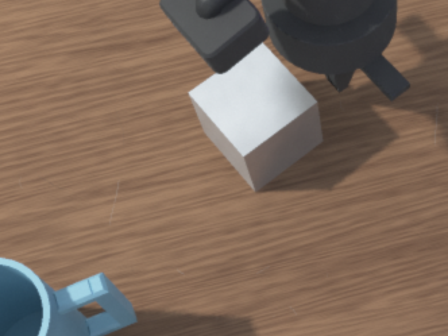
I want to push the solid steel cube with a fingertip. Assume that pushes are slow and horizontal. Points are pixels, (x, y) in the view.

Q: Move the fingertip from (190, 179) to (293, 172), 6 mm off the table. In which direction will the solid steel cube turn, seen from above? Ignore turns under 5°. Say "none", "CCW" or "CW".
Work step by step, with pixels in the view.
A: In the view, it goes mostly right.
The center of mass is at (258, 117). Projected to the push's height, it's at (262, 133).
The push's line passes below the center of mass.
Pushing right, below the center of mass, turns it counterclockwise.
Answer: CCW
